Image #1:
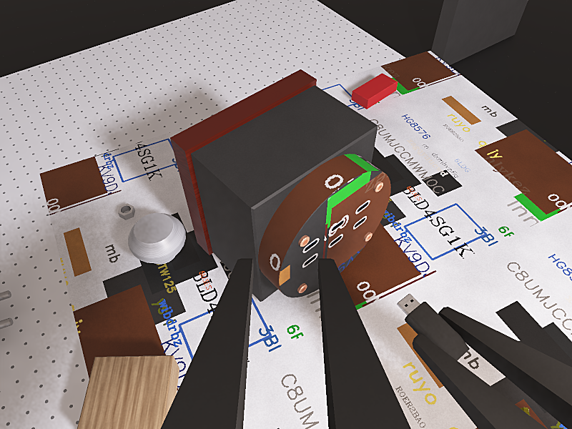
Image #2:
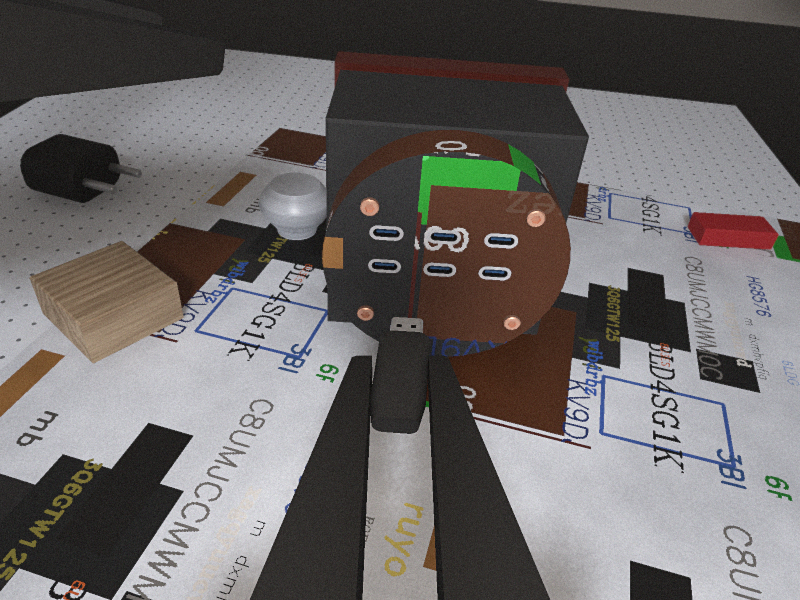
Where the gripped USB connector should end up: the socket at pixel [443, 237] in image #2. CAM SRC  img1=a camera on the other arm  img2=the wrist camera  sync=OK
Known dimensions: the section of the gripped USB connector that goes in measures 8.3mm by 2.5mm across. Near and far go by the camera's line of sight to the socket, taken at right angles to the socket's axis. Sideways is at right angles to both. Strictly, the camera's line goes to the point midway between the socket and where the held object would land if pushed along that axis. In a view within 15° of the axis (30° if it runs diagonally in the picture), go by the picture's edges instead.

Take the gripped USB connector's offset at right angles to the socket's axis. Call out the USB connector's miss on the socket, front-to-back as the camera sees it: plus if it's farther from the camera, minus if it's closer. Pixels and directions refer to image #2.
-7.6 mm
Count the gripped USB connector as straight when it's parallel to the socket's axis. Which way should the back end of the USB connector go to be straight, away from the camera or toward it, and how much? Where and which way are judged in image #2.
Toward the camera, 4 degrees.
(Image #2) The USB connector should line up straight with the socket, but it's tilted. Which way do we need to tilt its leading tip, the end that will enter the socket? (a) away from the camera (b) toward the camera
a
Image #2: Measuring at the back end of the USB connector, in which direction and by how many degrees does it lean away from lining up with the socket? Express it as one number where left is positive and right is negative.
+4°
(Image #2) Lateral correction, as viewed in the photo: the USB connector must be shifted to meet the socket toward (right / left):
Right
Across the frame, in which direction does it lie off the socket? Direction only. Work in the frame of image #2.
left
